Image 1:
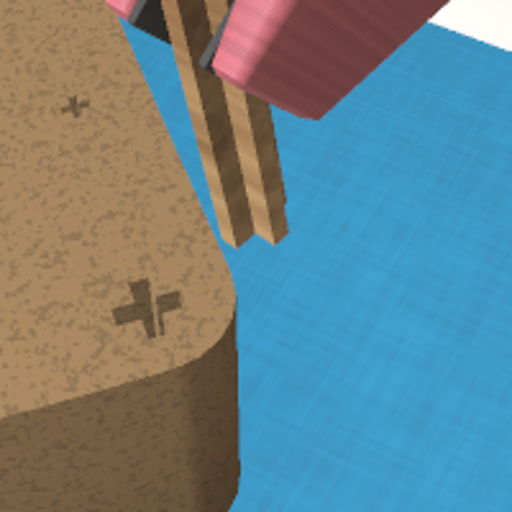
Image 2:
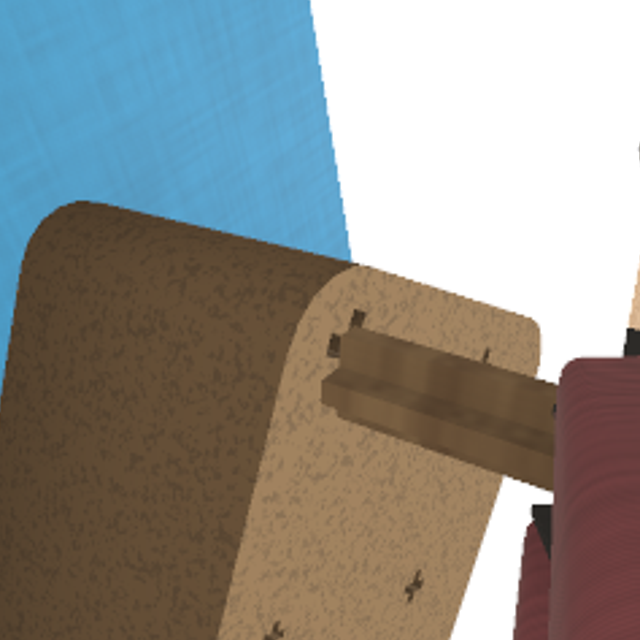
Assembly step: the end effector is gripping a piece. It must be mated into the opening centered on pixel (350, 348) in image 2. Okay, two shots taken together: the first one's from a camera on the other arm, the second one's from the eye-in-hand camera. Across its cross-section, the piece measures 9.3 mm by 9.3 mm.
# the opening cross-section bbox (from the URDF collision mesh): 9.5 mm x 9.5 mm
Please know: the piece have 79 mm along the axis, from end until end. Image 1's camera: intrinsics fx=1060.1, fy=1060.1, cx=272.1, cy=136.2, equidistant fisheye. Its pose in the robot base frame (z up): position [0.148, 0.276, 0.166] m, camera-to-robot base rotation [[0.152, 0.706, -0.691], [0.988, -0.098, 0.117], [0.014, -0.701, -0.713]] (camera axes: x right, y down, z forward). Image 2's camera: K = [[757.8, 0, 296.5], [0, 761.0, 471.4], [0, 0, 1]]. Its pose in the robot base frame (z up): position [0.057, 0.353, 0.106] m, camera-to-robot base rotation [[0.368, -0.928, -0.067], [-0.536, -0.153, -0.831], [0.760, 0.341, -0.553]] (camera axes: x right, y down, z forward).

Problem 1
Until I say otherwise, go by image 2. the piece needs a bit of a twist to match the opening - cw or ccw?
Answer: cw
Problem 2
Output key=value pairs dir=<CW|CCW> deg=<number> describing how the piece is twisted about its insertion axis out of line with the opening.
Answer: dir=CCW deg=26
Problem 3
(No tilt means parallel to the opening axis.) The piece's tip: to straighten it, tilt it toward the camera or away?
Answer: Away, by 8°.
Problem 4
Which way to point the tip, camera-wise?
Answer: Away from the camera.
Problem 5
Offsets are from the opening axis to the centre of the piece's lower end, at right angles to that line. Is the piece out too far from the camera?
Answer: No
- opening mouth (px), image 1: (148, 307)
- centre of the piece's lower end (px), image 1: (255, 222)
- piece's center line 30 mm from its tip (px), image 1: (218, 51)
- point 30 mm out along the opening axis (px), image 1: (128, 148)
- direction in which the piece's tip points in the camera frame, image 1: [0.12, 0.66, 0.74]
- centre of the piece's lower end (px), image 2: (343, 372)
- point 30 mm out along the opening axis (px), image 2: (584, 422)
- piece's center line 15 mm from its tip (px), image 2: (483, 416)
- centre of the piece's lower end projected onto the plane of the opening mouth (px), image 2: (270, 347)
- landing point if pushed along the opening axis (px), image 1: (255, 269)
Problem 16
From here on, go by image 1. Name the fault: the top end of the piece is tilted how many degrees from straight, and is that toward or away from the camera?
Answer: 2 degrees toward the camera
